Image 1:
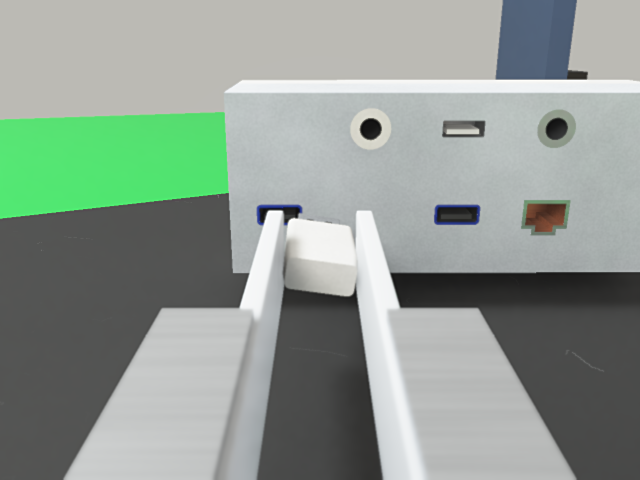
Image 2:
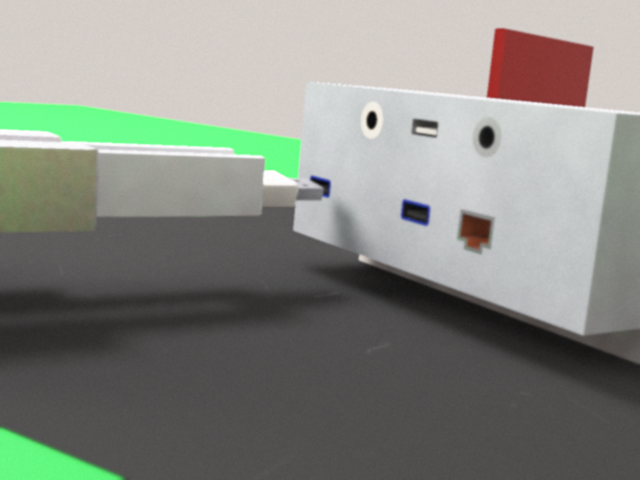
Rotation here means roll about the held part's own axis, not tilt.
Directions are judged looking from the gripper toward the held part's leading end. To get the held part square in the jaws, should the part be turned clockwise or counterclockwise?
Counterclockwise

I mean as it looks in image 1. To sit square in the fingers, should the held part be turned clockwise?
No

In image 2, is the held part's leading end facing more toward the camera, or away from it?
Away

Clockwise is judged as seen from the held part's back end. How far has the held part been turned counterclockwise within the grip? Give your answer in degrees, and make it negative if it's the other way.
-9
